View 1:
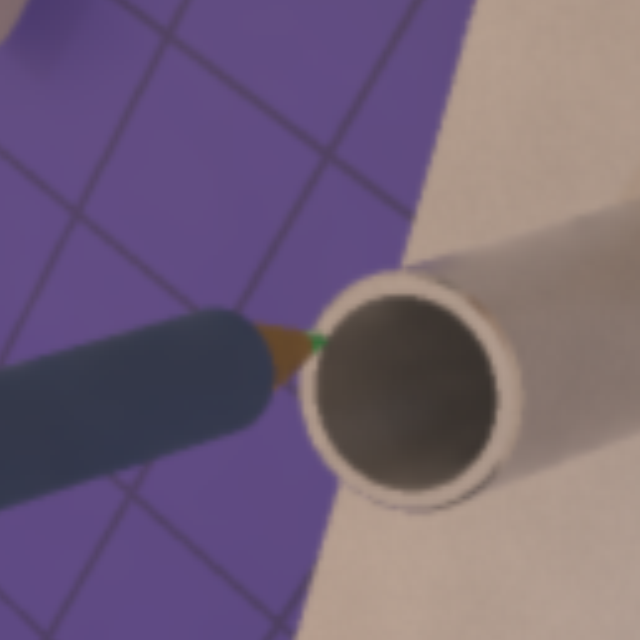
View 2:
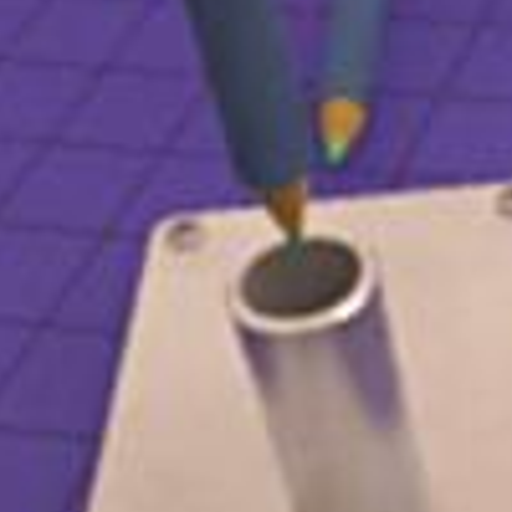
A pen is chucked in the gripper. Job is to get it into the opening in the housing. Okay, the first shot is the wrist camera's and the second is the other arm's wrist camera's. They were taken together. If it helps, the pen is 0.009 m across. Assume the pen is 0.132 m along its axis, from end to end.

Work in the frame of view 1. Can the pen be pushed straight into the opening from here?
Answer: Not yet. Move the pen 5.7 mm toward the bottom of the picture. Then push it straight in.

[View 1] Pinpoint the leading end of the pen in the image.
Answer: [321, 339]

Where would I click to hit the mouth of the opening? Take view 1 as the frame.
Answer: [403, 394]

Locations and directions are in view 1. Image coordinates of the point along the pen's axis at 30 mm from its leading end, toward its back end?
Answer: [52, 422]

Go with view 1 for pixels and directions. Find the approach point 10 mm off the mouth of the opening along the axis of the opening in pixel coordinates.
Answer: [323, 421]

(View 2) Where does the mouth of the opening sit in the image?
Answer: [300, 277]

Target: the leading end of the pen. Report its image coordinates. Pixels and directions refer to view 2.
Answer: [297, 246]

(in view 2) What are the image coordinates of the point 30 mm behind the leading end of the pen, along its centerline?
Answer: [239, 34]

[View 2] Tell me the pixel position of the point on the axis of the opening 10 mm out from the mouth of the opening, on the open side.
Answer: [283, 214]

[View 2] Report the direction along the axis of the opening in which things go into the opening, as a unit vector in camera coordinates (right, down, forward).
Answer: [0.07, 0.78, 0.62]

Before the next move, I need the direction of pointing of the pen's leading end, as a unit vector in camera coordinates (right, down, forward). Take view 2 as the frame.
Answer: [0.07, 0.78, 0.62]

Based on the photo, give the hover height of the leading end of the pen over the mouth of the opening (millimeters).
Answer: 9.5 mm

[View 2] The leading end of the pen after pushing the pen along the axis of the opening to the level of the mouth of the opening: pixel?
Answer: [314, 306]

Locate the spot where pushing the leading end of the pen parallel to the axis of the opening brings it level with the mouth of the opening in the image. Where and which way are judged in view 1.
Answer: [398, 315]
